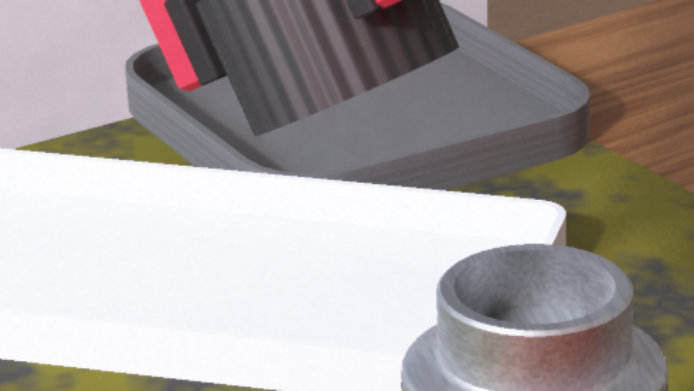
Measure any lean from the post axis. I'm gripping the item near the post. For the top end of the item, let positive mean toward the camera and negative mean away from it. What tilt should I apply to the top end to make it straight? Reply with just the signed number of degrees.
19

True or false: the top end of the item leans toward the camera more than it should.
False

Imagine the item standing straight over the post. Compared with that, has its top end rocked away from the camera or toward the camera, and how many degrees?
Away from the camera, 19 degrees.

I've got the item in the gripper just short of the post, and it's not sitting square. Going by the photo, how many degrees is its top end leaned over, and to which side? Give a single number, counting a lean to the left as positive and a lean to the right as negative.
22°

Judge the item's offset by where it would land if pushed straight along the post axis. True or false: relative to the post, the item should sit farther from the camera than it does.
False

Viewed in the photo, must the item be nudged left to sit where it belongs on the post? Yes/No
No
